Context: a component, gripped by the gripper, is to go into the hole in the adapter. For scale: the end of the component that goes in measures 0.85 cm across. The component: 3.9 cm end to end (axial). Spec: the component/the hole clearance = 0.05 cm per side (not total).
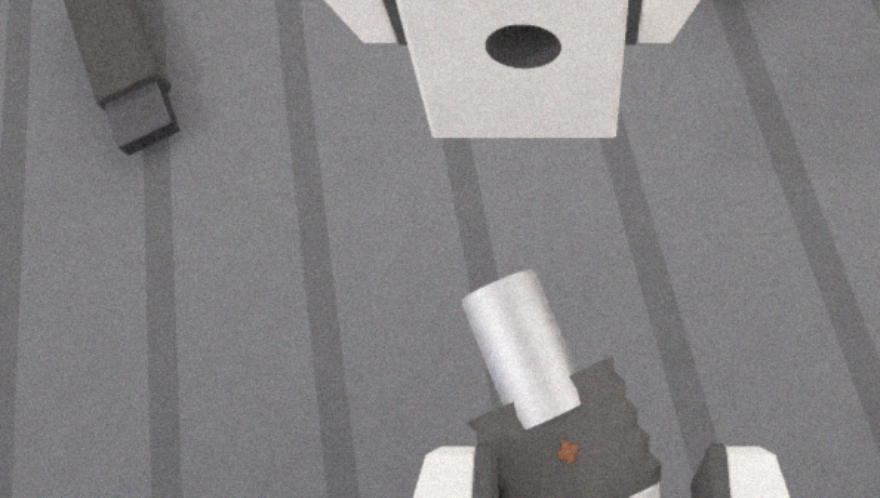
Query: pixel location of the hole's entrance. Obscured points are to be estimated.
(523, 47)
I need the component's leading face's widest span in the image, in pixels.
76 px
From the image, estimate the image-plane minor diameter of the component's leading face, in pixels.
8 px
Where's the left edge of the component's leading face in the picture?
(462, 300)
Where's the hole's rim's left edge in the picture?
(484, 45)
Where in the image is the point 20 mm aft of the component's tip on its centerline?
(572, 464)
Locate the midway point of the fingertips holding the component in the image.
(598, 463)
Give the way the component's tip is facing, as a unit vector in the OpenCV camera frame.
[-0.40, -0.89, 0.21]
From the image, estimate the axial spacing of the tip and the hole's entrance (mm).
31.0 mm
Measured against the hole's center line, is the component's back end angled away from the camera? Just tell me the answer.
yes
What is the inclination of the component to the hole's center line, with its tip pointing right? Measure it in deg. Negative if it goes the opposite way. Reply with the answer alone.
-25
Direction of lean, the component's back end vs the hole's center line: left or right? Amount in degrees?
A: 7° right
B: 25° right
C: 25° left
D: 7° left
B
